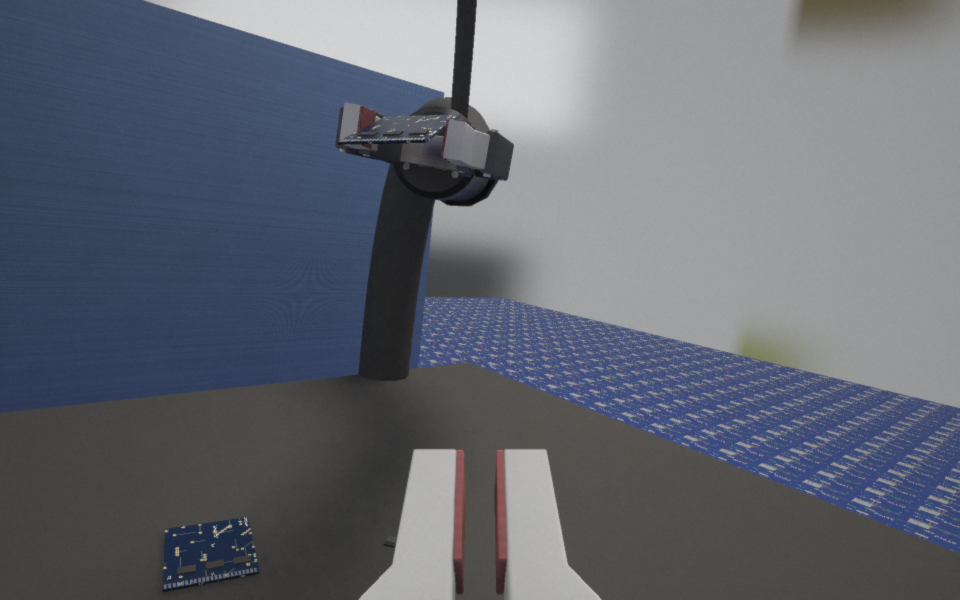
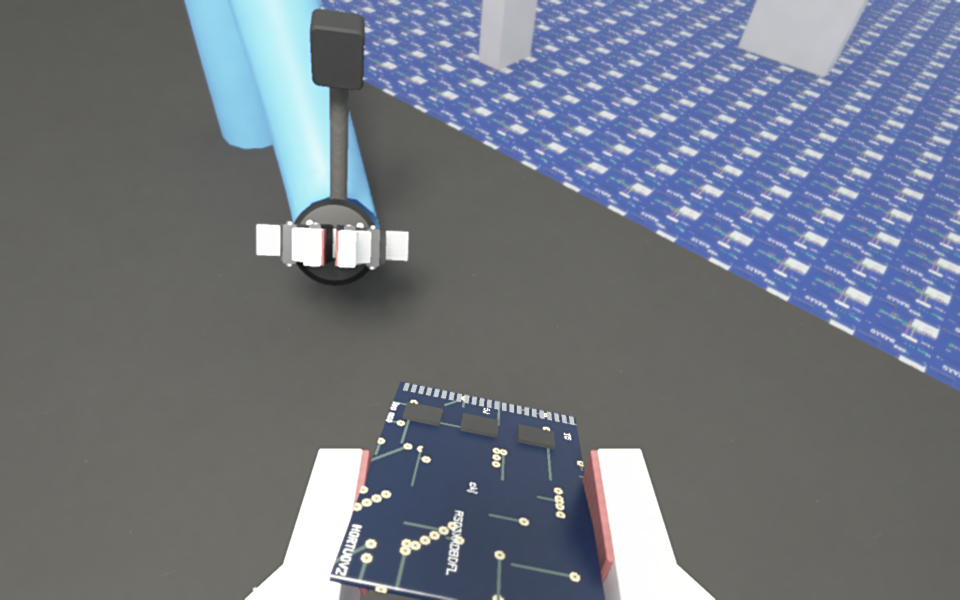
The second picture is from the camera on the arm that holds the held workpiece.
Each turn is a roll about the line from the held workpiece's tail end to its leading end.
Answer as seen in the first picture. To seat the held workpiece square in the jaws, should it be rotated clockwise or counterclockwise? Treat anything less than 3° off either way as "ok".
Clockwise
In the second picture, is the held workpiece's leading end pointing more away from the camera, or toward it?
Away
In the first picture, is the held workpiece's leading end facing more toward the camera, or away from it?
Toward
